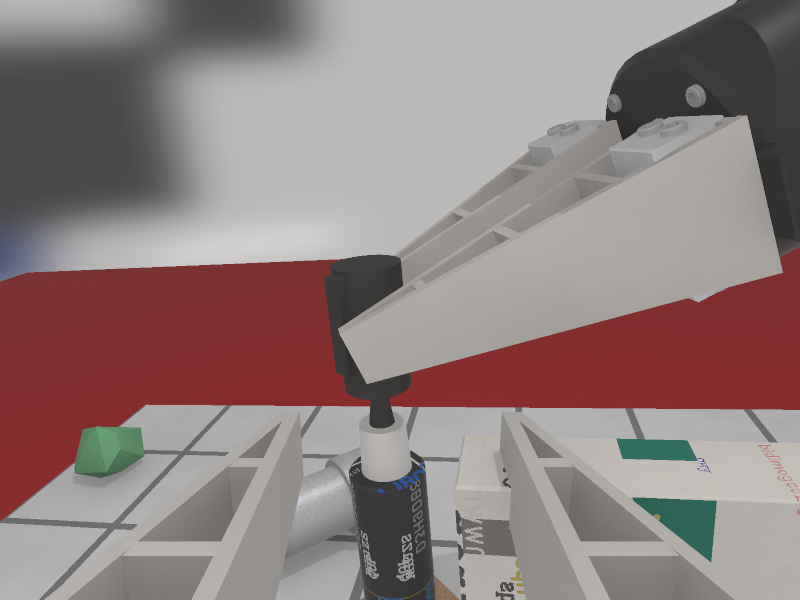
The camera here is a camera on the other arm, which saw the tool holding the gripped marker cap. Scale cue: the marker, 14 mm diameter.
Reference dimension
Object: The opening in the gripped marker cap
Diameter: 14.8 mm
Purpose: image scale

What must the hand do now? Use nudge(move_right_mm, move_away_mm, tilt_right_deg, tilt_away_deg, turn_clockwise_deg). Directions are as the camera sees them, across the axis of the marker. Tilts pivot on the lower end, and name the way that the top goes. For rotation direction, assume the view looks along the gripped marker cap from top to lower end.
nudge(0.0, 0.0, 0, 0, 0)
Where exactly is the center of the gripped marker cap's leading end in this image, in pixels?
(378, 385)
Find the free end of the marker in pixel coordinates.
(378, 390)
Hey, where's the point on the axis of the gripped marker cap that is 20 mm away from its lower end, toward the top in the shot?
(370, 314)
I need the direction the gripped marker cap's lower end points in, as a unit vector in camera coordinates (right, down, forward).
[0.08, 0.95, 0.30]
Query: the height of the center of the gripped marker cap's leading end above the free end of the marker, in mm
1.6
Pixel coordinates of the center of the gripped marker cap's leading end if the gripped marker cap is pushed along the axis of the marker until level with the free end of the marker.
(378, 390)
